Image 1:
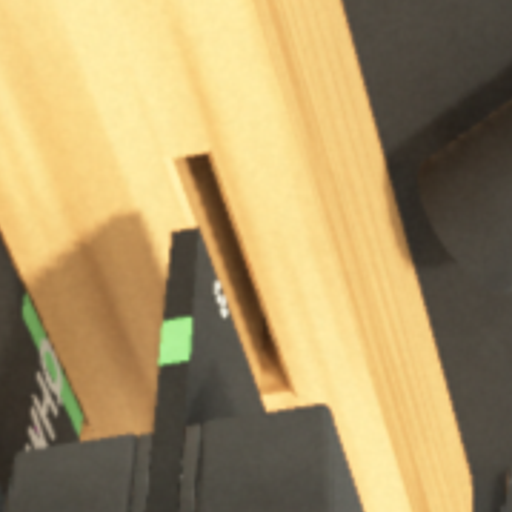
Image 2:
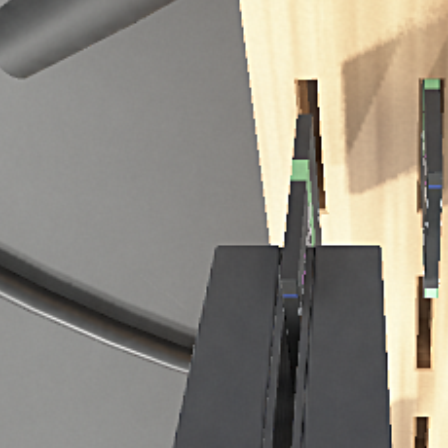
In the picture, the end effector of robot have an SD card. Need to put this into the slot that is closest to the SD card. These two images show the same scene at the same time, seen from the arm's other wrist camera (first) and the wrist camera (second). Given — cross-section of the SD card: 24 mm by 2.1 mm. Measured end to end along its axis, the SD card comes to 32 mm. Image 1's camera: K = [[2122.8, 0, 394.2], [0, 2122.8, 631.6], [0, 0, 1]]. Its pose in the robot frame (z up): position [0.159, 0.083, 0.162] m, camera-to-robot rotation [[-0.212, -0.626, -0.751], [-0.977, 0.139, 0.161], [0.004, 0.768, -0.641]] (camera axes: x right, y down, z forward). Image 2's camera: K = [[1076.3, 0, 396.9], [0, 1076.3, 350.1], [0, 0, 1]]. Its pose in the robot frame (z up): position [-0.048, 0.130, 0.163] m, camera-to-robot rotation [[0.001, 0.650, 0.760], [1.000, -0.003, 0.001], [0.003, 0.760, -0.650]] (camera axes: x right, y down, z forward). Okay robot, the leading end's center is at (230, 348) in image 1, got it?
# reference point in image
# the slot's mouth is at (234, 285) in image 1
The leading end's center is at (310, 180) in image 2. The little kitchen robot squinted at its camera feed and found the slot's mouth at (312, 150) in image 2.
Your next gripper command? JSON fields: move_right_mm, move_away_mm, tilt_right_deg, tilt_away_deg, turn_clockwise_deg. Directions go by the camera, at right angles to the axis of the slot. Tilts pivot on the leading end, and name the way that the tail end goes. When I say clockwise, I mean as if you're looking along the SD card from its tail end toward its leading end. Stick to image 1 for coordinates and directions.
{"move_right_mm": 0.0, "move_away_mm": -0.1, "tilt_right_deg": 0, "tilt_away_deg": 0, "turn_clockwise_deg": 0}

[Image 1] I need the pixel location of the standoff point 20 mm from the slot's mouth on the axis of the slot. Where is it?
(221, 470)

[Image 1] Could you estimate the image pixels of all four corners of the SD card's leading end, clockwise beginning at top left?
(171, 229), (199, 224), (284, 455), (258, 459)

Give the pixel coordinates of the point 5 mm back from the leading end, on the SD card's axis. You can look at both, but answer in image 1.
(227, 394)

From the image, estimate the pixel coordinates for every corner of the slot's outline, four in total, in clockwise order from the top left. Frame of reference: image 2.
(297, 81), (316, 81), (325, 211), (308, 211)

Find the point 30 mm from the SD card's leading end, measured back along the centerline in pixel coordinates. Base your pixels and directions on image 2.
(297, 335)

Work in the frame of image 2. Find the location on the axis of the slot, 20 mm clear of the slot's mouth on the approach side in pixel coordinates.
(305, 243)

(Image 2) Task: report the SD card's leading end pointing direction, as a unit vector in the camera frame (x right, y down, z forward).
[0.00, -0.76, 0.65]

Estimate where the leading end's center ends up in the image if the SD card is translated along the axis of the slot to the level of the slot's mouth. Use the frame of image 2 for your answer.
(312, 149)

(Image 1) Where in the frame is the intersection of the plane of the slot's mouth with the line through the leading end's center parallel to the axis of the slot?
(234, 286)
